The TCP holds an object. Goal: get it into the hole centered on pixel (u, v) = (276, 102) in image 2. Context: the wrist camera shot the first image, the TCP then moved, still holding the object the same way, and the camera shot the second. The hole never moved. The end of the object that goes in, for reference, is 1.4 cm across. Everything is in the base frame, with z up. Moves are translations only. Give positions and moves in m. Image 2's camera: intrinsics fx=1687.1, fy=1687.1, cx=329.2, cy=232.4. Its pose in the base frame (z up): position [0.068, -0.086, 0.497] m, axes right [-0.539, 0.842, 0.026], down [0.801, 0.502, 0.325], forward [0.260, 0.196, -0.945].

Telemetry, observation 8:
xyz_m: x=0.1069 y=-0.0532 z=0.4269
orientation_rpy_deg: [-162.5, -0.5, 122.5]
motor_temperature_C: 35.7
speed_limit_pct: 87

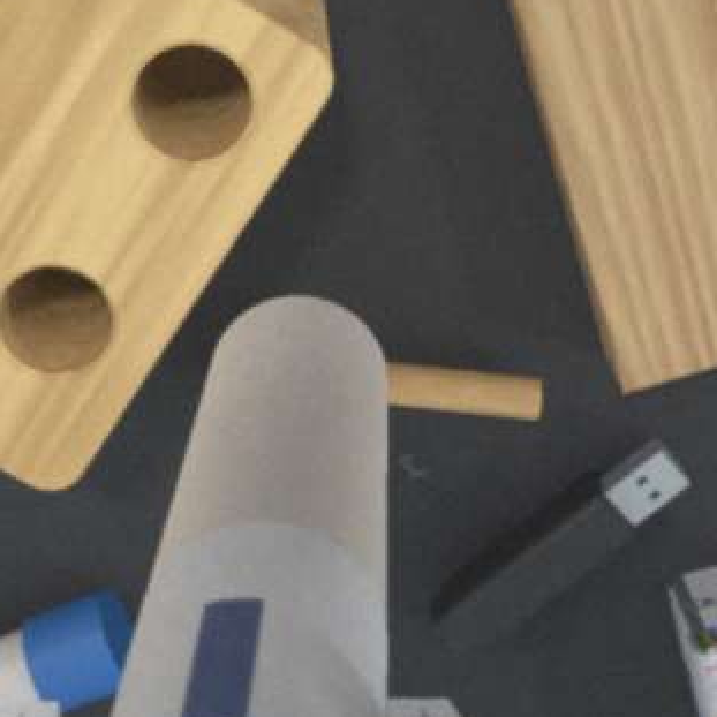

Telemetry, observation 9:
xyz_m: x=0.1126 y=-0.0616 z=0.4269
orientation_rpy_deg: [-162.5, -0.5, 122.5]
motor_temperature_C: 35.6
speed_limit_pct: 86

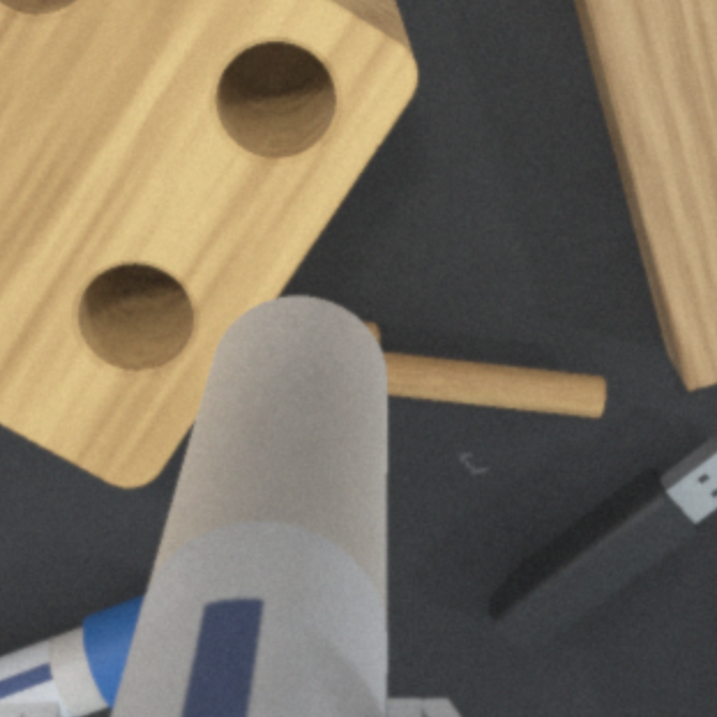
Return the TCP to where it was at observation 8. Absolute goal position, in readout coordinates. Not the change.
x=0.1069 y=-0.0532 z=0.4269

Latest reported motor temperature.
35.6 C

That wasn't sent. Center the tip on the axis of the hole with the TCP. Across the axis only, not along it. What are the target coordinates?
x=0.1110 y=-0.0651 z=0.4269

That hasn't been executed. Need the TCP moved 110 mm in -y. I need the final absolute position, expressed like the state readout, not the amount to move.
x=0.1126 y=-0.1716 z=0.4269
